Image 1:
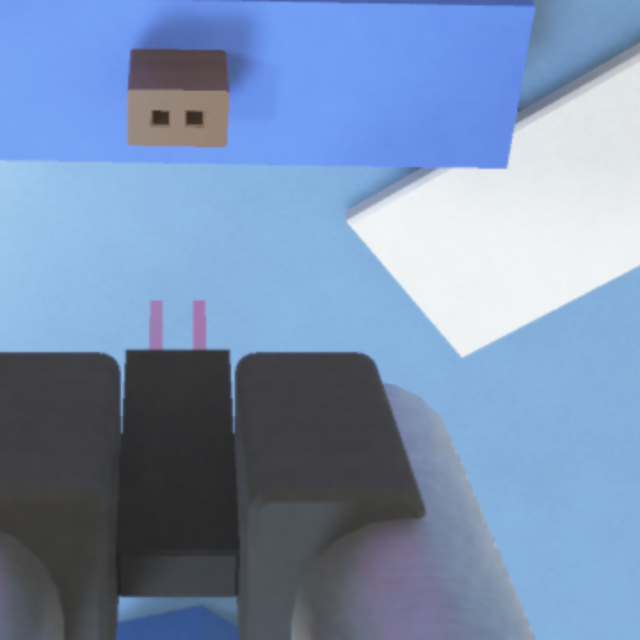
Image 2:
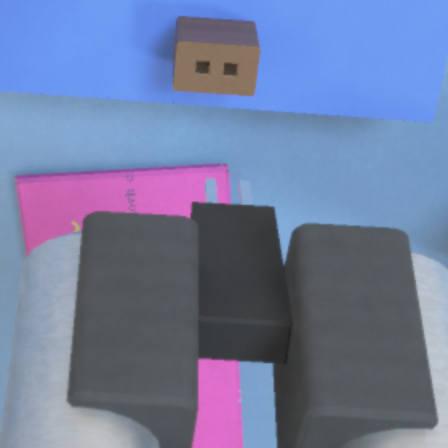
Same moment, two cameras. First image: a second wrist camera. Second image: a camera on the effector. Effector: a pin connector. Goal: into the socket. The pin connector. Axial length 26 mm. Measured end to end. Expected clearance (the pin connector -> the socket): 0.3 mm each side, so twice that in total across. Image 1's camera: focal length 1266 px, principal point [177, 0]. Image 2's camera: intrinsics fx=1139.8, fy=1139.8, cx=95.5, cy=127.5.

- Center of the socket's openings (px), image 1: [177, 118]
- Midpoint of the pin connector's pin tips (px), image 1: [177, 305]
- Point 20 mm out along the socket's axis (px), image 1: [177, 242]
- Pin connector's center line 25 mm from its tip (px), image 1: [177, 564]
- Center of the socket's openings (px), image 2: [216, 69]
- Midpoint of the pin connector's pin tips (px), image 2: [227, 183]
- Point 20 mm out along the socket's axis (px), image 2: [223, 146]
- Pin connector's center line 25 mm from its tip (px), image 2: [241, 335]
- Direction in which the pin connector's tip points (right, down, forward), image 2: [0.05, -0.47, 0.88]
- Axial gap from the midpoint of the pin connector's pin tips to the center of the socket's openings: 28.1 mm
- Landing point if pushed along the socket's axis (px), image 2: [216, 69]
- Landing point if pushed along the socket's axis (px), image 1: [177, 119]
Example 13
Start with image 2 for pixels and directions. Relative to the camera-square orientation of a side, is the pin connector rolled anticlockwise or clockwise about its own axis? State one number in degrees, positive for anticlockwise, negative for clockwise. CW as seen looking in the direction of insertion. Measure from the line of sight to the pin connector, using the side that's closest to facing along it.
-10
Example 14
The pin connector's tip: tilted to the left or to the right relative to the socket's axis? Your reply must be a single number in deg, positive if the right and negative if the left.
0
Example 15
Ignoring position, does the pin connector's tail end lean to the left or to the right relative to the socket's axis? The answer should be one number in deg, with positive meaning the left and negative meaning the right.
0
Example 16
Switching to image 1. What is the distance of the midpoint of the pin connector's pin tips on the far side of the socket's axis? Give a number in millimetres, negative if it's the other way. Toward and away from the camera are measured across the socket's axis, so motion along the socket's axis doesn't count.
0.0
